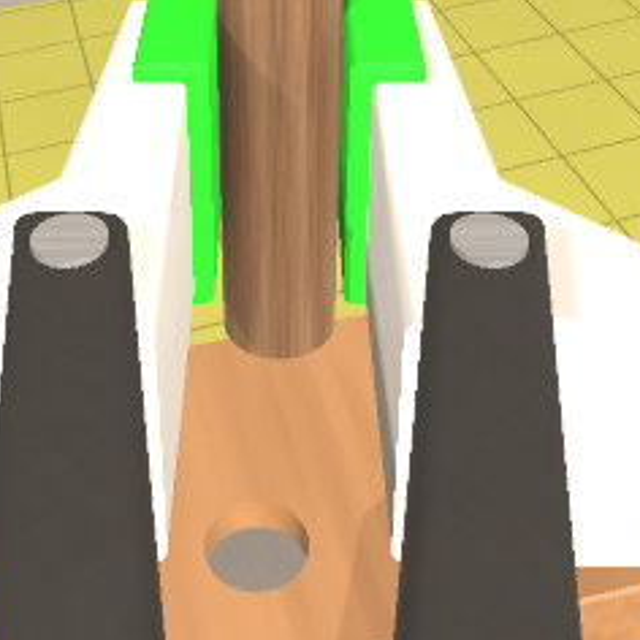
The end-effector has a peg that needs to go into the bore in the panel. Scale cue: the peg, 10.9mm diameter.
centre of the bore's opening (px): [256, 545]
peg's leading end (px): [279, 319]
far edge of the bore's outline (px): [257, 501]
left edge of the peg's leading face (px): [223, 320]
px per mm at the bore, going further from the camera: 7.8
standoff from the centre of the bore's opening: 32.9 mm
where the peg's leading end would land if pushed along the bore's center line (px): [279, 547]
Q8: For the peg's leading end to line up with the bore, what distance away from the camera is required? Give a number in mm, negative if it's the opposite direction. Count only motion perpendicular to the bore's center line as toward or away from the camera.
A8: 0.4
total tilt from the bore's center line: 1°
